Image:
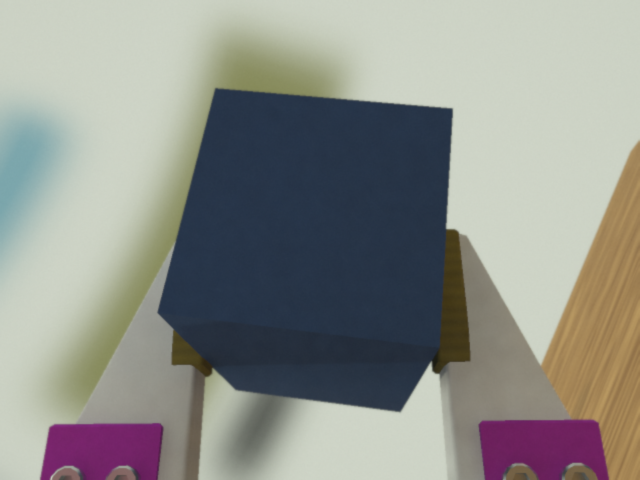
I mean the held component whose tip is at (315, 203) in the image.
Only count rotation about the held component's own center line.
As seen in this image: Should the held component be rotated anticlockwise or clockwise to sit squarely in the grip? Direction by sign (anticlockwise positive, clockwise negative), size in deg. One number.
+8.0
